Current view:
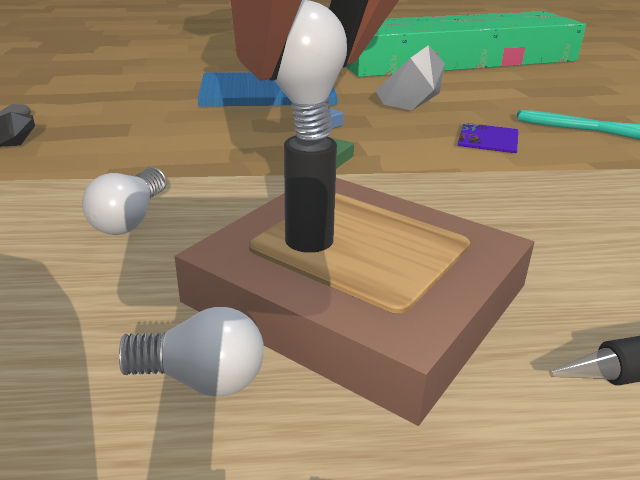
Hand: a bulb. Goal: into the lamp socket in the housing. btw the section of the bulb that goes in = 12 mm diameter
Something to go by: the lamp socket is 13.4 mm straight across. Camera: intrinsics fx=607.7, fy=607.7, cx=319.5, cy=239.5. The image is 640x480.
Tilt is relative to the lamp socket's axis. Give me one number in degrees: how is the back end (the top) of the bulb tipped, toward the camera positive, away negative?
+3°
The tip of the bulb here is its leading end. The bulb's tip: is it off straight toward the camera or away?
Away, by 3°.
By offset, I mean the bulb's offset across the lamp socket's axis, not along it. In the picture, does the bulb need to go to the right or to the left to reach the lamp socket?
It needs to go to the left.
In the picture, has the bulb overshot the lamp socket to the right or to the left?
It has overshot to the right.
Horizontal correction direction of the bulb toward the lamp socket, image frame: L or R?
L
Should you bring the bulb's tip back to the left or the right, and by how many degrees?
The left, 8°
